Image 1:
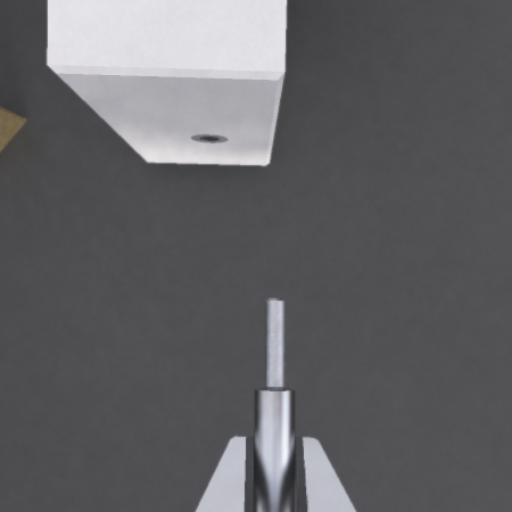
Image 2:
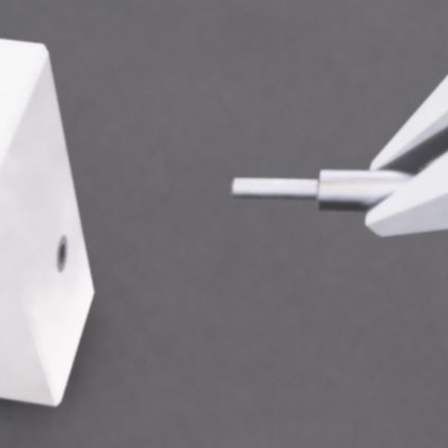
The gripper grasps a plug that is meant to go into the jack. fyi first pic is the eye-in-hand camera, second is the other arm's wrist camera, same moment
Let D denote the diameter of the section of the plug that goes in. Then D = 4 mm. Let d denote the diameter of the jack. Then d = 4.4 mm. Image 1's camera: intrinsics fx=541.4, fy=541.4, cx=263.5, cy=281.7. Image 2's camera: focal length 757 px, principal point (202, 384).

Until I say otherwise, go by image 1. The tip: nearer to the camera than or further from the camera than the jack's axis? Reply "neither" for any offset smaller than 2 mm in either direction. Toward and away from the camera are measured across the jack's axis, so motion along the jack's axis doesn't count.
nearer
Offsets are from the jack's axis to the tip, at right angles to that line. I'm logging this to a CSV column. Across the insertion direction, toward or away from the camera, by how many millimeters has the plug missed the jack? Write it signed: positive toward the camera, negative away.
10.9
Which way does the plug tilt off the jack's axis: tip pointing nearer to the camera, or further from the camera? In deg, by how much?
further, 8°
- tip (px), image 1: (275, 298)
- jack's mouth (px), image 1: (209, 138)
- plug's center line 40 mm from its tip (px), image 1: (273, 504)
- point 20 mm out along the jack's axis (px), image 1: (207, 230)
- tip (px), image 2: (232, 188)
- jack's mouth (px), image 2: (62, 253)
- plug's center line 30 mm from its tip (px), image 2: (381, 191)
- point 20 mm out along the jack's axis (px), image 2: (154, 266)
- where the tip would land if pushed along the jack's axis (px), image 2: (72, 167)
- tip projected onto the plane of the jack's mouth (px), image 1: (279, 128)
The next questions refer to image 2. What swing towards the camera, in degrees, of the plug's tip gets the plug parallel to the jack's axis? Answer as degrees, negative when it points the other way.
+6
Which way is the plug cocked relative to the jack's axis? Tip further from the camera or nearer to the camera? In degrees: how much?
further, 6°
